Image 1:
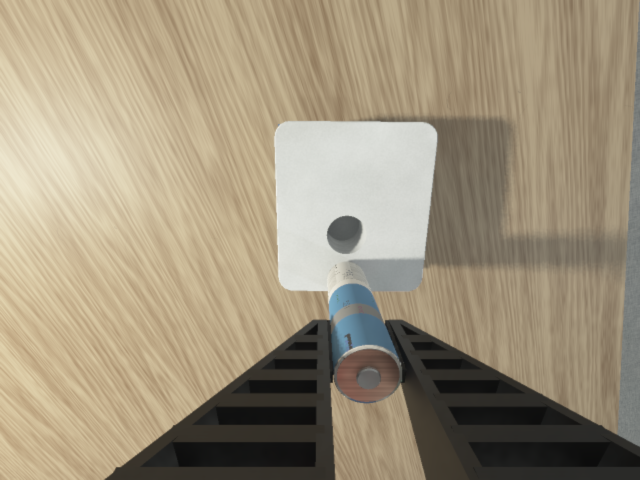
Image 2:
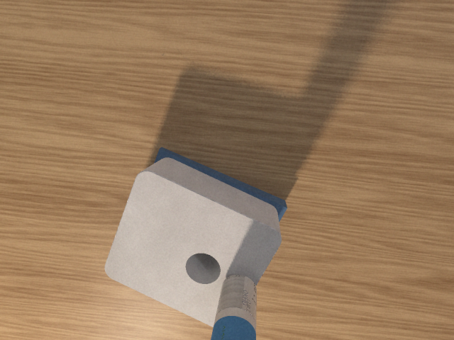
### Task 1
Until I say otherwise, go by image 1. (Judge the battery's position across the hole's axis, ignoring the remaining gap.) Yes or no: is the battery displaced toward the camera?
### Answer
No

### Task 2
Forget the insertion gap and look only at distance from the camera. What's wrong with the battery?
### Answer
Too far from the camera.

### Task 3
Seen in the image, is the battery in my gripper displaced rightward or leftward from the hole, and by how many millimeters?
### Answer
Leftward, 6 mm

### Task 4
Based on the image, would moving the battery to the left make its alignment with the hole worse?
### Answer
Yes

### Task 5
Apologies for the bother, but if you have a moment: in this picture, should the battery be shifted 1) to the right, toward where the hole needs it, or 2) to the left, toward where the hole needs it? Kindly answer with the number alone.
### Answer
1
